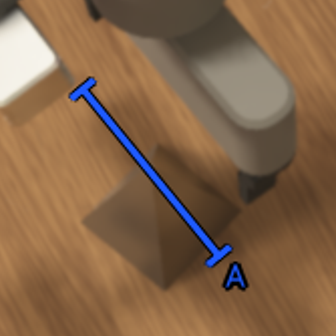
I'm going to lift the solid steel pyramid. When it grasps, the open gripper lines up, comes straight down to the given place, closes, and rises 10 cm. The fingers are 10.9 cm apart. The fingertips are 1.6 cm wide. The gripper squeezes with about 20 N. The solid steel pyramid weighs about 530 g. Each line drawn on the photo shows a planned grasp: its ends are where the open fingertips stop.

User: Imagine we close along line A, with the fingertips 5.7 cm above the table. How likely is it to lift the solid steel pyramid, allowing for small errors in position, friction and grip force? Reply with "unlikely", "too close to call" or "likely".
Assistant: unlikely
